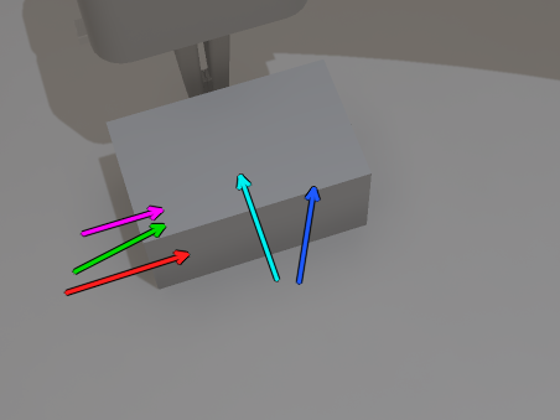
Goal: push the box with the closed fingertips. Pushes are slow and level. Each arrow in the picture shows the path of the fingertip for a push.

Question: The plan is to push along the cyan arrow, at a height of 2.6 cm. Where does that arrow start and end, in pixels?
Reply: From (276, 279) to (240, 176)

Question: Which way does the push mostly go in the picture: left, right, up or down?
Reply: up

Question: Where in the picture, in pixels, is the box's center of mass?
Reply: (240, 175)

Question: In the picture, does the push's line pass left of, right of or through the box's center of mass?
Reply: Through it

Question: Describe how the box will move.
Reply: It slides along with almost no turn.
